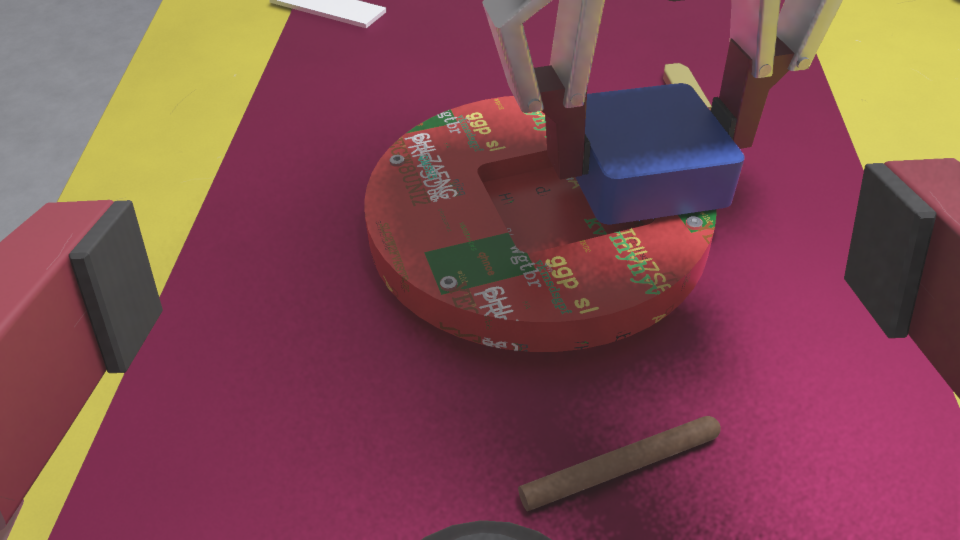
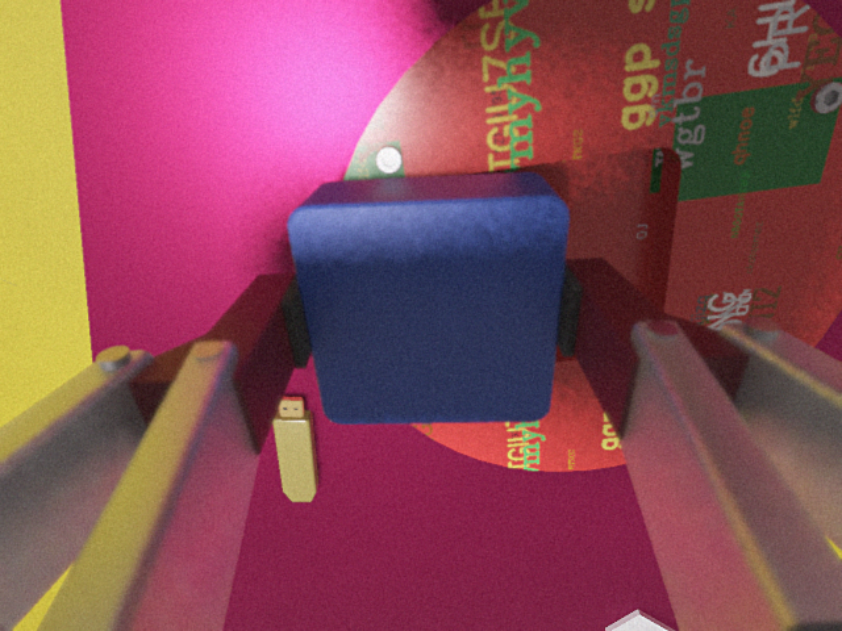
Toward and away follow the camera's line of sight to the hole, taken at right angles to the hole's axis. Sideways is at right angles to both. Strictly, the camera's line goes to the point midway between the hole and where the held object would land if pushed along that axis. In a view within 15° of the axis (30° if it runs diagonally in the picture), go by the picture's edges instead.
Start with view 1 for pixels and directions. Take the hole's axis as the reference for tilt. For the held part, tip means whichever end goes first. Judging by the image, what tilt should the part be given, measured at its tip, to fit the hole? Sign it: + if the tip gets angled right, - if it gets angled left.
2.1°

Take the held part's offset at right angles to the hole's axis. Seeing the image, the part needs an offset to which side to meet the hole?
The left

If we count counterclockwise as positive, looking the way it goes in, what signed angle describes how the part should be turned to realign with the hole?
4.7°

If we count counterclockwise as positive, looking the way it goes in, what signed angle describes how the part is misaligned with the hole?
-4.7°

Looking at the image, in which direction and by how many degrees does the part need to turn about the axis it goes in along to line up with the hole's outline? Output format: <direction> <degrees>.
counterclockwise 4.7

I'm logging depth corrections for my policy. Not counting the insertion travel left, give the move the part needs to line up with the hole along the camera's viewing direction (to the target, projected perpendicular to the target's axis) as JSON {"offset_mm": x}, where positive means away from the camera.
{"offset_mm": -13}
